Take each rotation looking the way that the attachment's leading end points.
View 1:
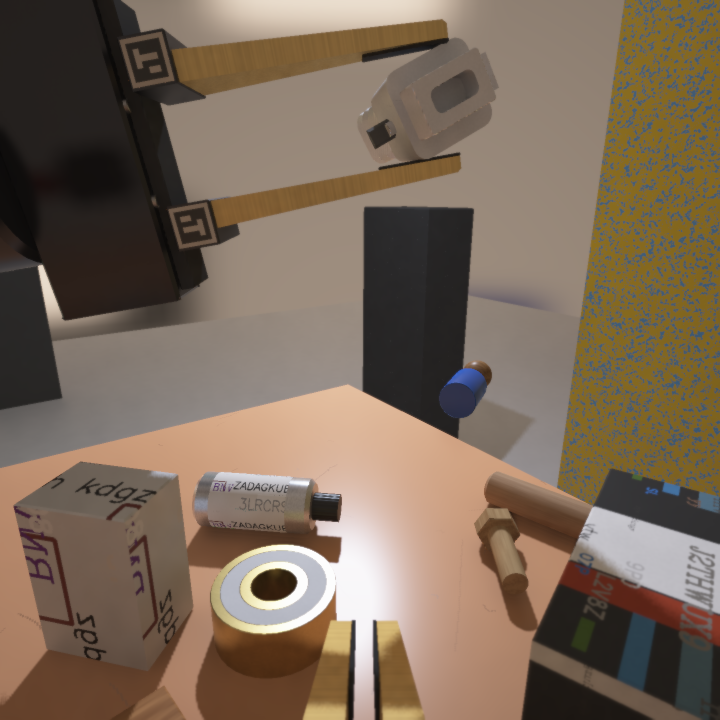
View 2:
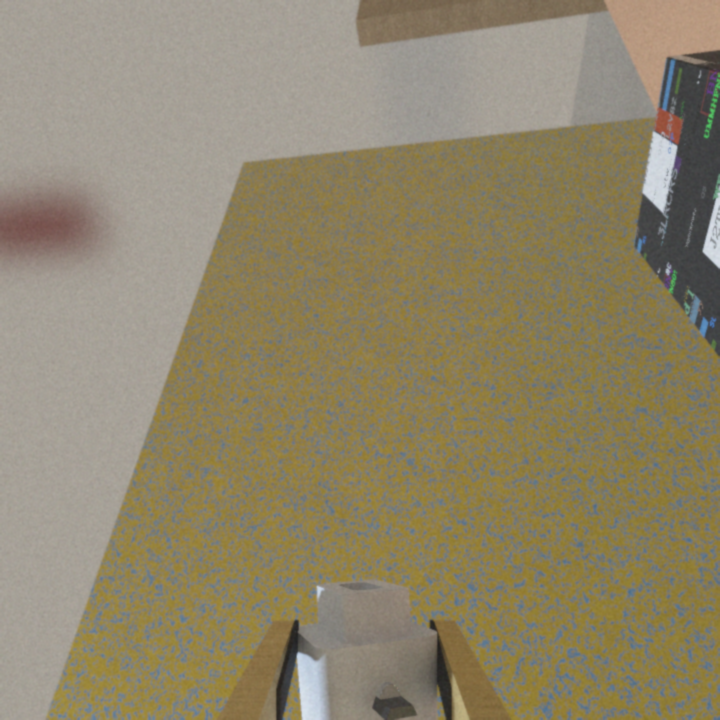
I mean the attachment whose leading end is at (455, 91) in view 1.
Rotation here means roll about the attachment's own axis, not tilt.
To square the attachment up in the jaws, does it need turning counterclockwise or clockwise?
counterclockwise

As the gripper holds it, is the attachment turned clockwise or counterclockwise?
clockwise
